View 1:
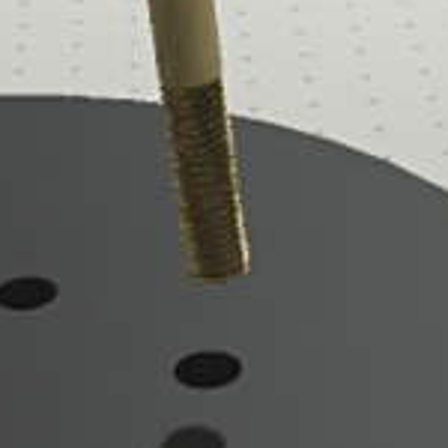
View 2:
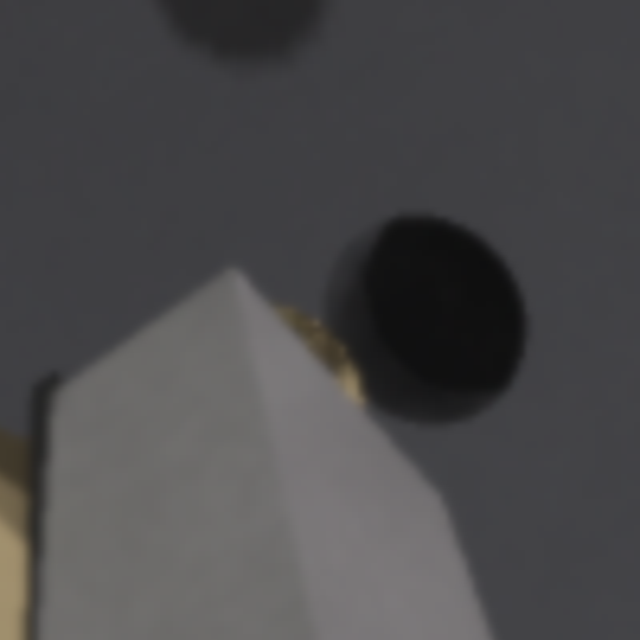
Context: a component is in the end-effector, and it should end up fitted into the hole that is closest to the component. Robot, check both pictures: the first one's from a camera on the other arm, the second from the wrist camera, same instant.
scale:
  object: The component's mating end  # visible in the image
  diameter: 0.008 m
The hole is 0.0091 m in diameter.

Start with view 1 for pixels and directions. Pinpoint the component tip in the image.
(217, 269)
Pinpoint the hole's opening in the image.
(208, 369)
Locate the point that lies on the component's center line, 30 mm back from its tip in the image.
(187, 47)
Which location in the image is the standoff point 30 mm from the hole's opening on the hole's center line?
(194, 164)
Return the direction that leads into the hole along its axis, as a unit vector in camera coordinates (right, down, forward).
[0.03, 0.82, 0.57]
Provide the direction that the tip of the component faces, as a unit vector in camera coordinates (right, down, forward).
[0.10, 0.82, 0.56]
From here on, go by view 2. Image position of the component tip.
(269, 397)
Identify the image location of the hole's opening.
(424, 319)
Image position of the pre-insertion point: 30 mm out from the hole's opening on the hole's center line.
(212, 466)
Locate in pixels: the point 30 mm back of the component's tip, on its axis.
(63, 553)
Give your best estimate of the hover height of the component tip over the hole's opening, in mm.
16 mm
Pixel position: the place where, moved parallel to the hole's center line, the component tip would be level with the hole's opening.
(374, 327)
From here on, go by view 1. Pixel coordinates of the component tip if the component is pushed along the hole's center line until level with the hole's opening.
(224, 372)
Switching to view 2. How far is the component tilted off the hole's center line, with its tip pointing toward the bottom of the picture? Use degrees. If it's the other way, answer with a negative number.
+1
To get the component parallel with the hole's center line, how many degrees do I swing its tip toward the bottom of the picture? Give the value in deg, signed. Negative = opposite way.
-1
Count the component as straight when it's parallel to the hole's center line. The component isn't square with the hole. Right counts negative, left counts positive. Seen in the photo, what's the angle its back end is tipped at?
-4°
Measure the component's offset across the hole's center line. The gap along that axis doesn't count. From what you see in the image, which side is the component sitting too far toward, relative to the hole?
The left
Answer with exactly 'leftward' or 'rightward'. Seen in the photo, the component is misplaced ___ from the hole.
leftward
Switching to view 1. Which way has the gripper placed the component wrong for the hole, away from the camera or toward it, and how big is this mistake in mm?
Toward the camera, 1 mm.
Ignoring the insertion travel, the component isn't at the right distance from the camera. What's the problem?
It's too close to the camera.
